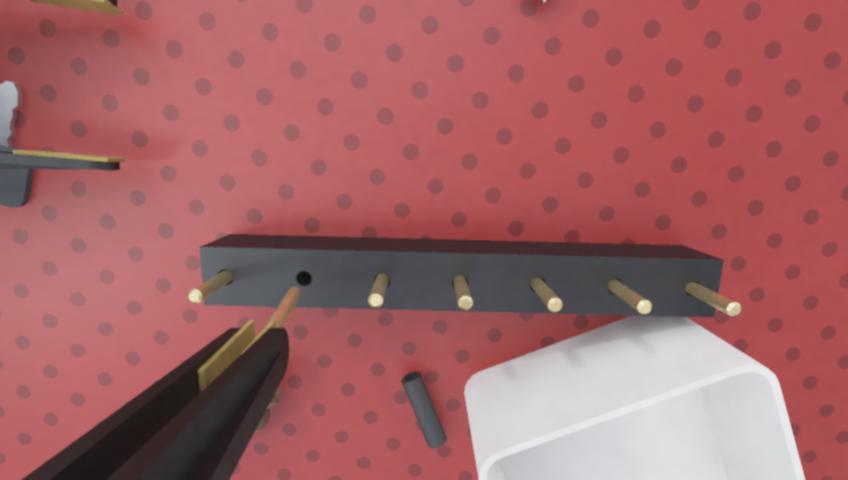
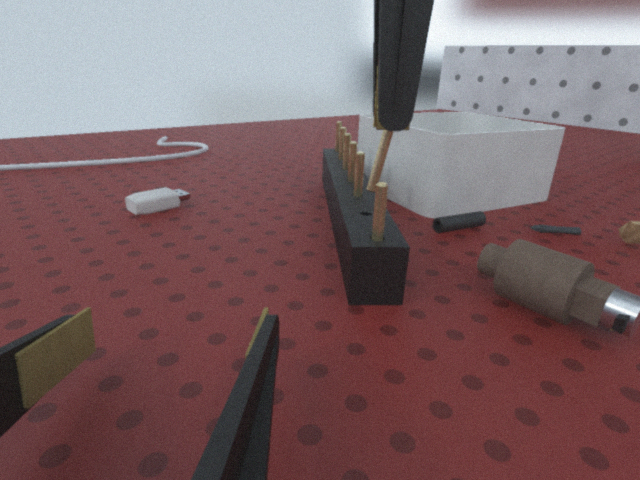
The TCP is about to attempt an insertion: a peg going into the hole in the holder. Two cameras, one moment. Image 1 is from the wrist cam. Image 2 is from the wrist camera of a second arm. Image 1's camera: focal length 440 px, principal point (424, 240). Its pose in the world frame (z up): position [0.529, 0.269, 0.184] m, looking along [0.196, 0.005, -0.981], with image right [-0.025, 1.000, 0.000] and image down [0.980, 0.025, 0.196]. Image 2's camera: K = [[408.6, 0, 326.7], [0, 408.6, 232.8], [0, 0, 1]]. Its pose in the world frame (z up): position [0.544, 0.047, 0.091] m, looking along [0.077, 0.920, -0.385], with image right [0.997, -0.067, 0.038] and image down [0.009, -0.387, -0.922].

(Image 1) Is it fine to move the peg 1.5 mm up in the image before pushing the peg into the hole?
Not yet. Swing the peg's back end 11° up in the image, pivoting on its tip. Then make that move, and push it straight in.
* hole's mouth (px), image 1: (303, 279)
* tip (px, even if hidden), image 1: (295, 291)
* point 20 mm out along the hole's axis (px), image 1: (287, 296)
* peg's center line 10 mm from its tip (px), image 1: (286, 306)
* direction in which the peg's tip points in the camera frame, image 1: [0.03, -0.38, 0.93]
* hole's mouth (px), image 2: (366, 213)
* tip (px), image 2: (371, 191)
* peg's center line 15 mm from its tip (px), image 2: (380, 159)
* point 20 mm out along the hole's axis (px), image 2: (369, 171)
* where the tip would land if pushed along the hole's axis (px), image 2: (369, 213)
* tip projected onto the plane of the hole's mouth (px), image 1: (304, 282)
